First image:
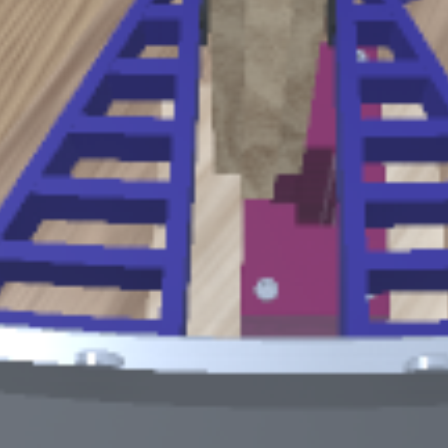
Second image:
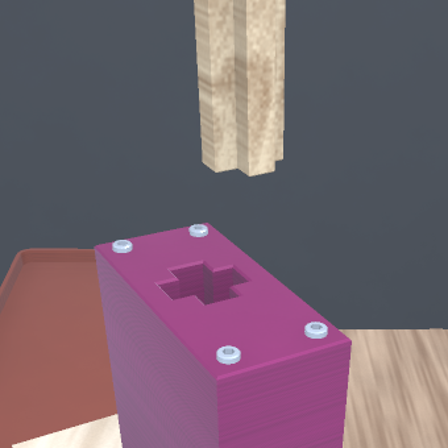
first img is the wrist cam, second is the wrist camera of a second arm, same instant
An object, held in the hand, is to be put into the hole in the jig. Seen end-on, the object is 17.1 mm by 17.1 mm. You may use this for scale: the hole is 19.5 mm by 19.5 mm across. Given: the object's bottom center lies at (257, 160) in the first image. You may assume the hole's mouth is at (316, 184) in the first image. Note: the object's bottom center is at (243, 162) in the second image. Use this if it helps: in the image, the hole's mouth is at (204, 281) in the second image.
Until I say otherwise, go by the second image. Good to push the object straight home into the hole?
No. Shift the object 9.7 mm left and 10.5 mm toward the camera. Then guide it straight in.
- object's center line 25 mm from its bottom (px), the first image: (261, 100)
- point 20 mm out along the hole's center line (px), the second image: (200, 196)
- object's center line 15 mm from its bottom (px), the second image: (241, 90)
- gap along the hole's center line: 23.8 mm
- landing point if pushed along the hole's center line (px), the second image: (244, 261)
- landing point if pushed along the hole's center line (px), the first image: (256, 204)

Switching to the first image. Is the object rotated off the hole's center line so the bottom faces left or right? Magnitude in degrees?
1° left

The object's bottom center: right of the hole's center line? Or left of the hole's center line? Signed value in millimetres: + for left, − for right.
12.9

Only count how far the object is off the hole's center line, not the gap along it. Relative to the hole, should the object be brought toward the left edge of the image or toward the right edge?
It should be brought toward the right edge.
